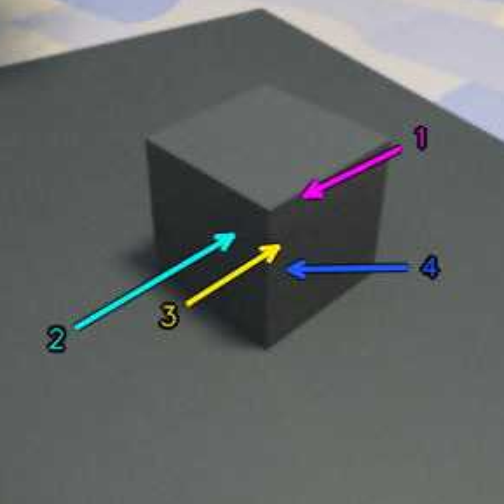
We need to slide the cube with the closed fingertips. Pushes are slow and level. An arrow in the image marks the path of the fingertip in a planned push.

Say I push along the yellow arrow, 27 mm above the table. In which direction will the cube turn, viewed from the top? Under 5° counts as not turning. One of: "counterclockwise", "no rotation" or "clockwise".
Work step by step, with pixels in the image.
The push goes from (188, 303) to (277, 247).
In the image, it goes mostly right.
The center of mass is at (266, 209). Projected to the push's height, it's at (266, 190).
The push's line passes below the center of mass.
Pushing right, below the center of mass, turns it counterclockwise.
Answer: counterclockwise
